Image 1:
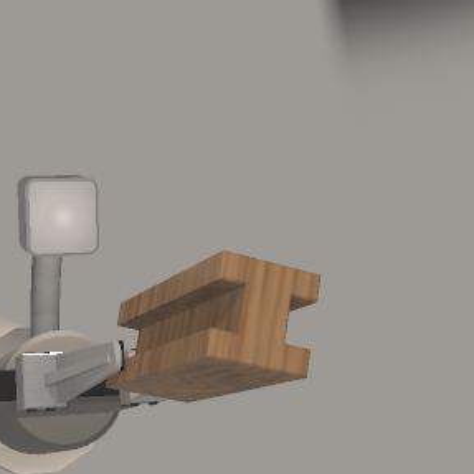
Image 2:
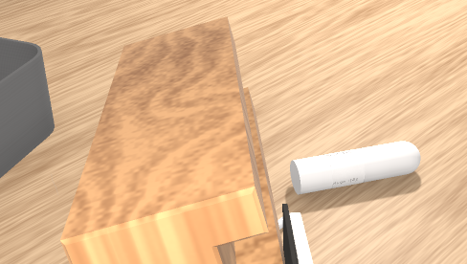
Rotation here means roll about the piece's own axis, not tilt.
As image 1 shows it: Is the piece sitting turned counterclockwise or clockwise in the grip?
Clockwise
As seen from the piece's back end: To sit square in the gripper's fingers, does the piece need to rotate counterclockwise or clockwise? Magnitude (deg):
Clockwise, 13.3 degrees
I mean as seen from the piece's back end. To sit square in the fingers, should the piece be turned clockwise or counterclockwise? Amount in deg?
Clockwise, 13.3 degrees
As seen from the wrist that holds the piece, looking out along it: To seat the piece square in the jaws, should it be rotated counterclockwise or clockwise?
Clockwise
